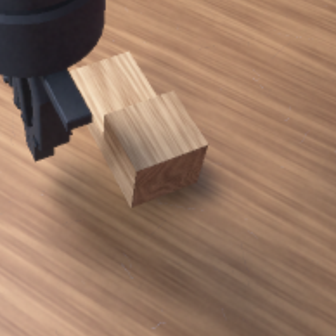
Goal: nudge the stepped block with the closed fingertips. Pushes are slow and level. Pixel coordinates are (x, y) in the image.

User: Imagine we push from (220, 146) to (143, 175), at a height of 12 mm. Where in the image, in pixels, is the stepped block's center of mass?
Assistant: (137, 130)

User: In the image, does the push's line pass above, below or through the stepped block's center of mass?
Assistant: Below it

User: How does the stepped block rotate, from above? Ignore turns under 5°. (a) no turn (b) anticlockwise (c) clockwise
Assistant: c
